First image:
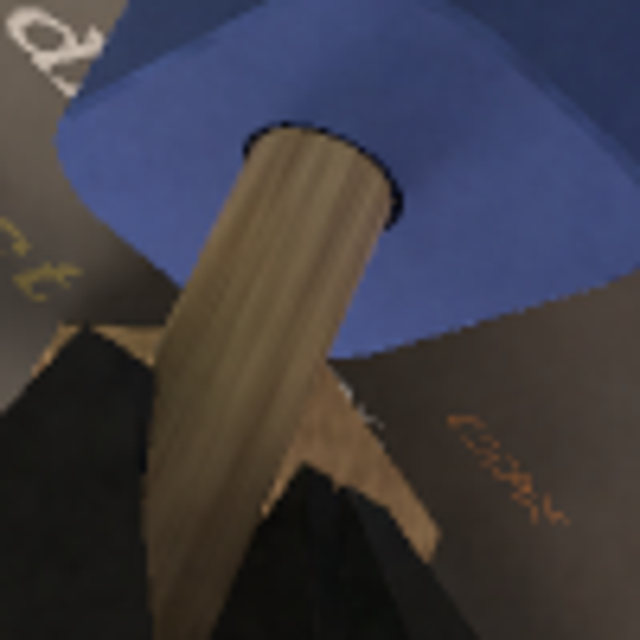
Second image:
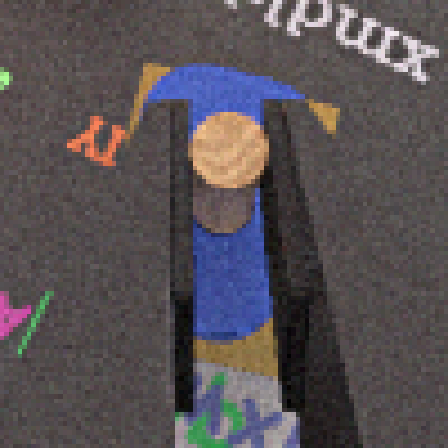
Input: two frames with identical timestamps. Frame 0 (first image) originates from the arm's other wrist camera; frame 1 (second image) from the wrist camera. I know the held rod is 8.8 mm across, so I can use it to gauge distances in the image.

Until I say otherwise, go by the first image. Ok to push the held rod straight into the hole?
Yes. It's lined up and straight, so slide it straight in.
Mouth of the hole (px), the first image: (322, 180)
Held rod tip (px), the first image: (320, 179)
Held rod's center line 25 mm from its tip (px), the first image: (149, 556)
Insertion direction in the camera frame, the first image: [0.37, -0.69, 0.62]
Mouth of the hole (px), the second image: (221, 200)
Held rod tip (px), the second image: (222, 202)
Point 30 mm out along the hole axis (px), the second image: (227, 157)
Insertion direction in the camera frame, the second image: [0.01, 0.15, 0.99]
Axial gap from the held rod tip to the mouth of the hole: 0.2 mm
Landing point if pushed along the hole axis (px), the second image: (222, 203)
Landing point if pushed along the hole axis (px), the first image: (321, 176)

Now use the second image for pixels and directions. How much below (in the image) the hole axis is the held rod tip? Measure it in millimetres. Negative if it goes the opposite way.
0.3

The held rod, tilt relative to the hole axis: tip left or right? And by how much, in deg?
0°
